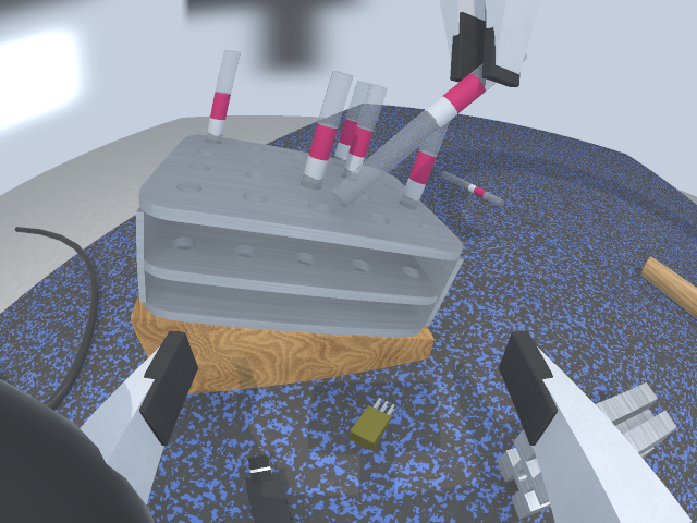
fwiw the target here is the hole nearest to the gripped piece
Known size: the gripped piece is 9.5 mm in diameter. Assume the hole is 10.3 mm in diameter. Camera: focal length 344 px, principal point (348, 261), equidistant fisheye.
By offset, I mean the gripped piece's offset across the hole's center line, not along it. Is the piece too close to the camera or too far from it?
Too far
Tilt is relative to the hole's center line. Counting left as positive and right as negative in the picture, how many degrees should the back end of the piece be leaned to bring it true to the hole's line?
30.7°
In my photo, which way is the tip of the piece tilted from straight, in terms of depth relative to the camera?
Toward the camera
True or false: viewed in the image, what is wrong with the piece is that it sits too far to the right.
True
